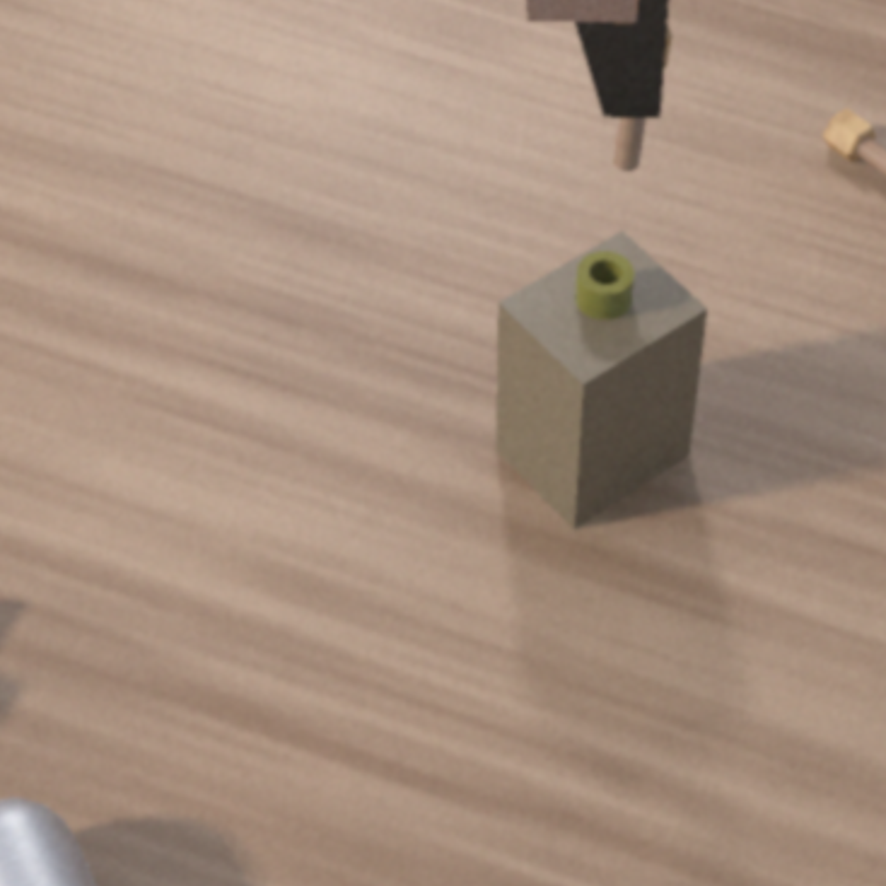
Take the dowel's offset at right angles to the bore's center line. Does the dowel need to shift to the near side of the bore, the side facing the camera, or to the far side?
near
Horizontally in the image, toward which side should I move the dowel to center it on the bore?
The left.
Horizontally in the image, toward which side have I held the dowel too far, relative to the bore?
The right.
